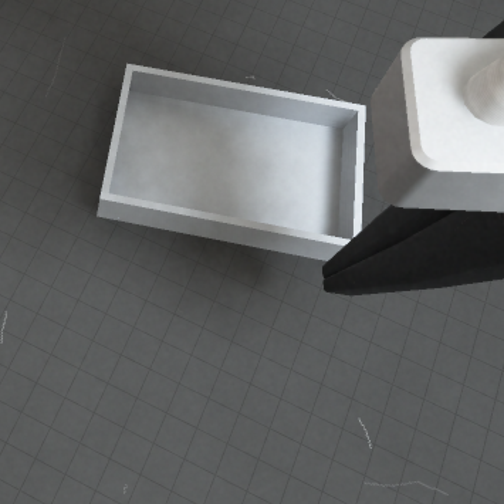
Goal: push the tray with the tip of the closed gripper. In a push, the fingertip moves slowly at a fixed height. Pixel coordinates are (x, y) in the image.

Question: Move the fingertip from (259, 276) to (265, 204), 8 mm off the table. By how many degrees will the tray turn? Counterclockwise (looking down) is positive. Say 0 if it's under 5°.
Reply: 16
